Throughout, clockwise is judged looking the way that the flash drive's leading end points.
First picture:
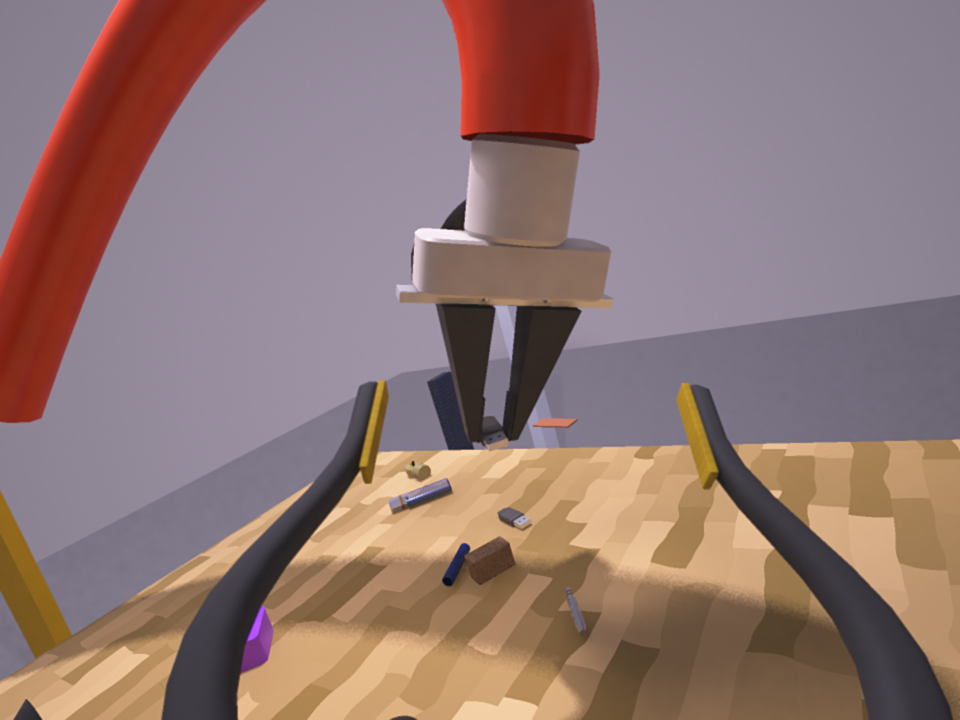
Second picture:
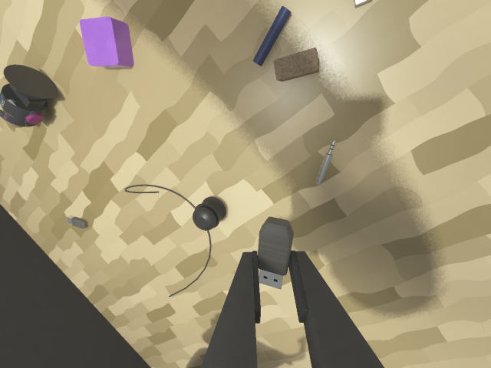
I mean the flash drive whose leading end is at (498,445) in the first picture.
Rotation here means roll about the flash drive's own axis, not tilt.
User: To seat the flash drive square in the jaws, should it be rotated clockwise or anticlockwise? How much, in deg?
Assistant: anticlockwise, 19 degrees

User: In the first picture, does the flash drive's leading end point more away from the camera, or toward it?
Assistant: toward
